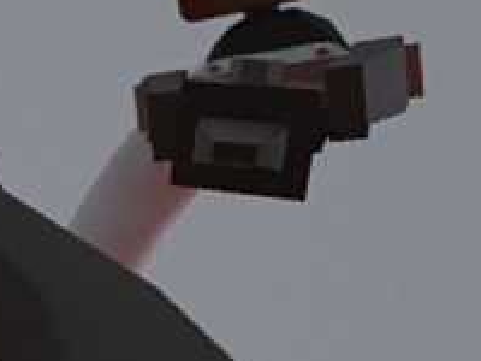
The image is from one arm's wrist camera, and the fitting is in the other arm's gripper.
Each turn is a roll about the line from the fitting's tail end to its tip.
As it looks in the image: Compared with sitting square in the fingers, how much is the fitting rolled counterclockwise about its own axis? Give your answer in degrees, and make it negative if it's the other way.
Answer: -13
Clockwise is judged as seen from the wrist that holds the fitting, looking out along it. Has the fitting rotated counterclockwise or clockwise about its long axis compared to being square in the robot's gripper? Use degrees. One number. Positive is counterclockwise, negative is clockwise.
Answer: 13
